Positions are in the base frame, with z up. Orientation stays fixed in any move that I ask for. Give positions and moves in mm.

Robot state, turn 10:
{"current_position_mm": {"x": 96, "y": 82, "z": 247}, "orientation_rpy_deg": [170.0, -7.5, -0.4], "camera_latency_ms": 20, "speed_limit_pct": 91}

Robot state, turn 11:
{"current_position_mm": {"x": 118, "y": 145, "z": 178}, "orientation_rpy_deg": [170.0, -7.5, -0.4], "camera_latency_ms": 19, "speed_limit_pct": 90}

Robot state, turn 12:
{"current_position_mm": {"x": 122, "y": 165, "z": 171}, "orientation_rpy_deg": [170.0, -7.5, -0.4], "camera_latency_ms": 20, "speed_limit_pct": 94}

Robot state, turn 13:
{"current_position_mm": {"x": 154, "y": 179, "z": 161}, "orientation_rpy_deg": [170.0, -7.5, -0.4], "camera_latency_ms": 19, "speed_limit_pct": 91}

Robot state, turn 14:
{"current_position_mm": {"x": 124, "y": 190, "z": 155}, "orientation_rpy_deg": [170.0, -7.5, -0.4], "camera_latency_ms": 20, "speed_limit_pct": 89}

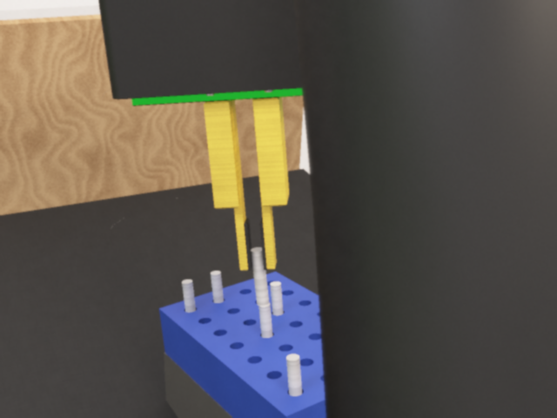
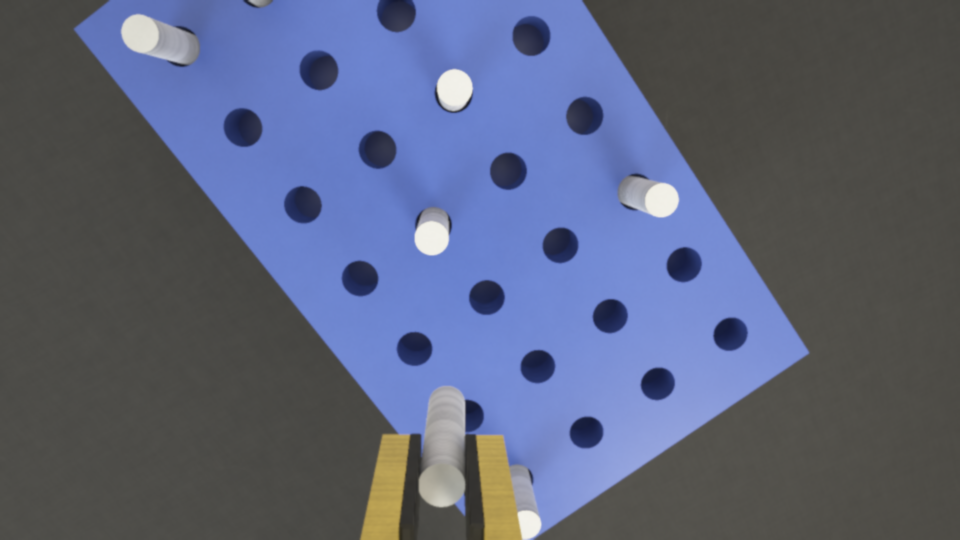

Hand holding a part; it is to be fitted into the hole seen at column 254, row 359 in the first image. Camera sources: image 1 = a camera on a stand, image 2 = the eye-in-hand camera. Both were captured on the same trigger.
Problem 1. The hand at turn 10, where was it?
{"x": 96, "y": 82, "z": 247}
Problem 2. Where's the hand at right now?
{"x": 124, "y": 190, "z": 155}
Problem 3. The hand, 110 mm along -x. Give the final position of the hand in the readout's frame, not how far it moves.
{"x": 14, "y": 190, "z": 155}
